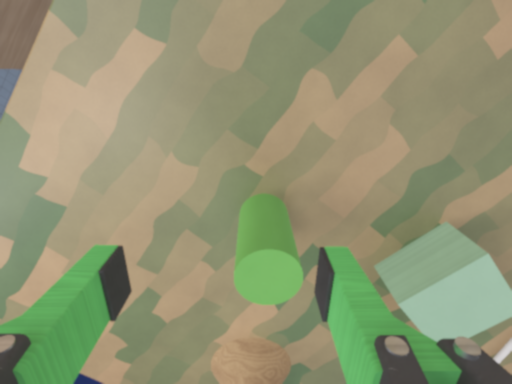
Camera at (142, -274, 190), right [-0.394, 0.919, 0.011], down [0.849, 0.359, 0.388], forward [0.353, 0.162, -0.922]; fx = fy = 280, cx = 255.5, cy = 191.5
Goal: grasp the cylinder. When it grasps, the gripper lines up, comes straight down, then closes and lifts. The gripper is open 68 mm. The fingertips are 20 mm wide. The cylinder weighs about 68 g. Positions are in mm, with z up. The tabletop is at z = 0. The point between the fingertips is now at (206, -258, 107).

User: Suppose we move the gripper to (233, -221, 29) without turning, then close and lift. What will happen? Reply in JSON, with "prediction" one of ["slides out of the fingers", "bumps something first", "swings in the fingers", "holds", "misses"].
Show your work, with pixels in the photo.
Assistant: Open fingertips: (221, 241) and (322, 241)
Their height above the table: 29 mm
Way in: clear.
The fingers overlap it by 42 mm from their tips.
Width at the pads: 36 mm
Once gripped, the pads press on it head-on.
Weight: about 68 g
Center of mass: (265, 241), 5 mm horizontally from the middle of where it's gripped
The pads can hold that.
Answer: {"prediction": "holds"}

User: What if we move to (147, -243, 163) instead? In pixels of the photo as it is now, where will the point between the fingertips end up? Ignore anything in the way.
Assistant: (489, 228)

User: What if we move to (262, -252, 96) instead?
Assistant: (195, 345)
